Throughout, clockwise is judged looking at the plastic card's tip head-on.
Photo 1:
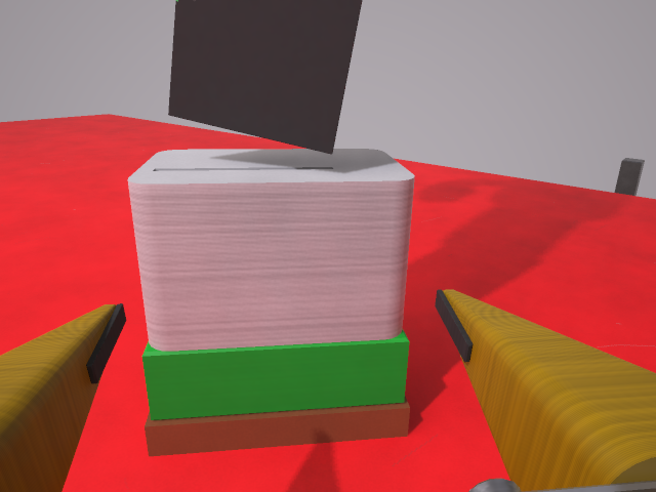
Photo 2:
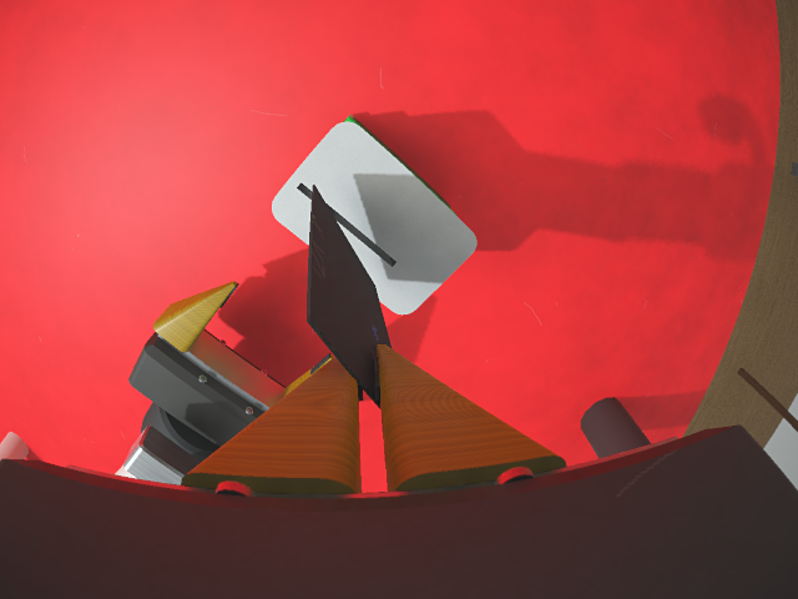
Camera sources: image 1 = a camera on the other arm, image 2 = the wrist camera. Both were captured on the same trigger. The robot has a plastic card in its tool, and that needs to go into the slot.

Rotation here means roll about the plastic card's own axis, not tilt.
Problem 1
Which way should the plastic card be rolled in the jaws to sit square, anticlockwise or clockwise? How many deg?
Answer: Anticlockwise, 26°

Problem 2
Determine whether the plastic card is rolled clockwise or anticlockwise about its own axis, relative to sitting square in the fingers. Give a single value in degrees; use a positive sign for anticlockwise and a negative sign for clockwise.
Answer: -26
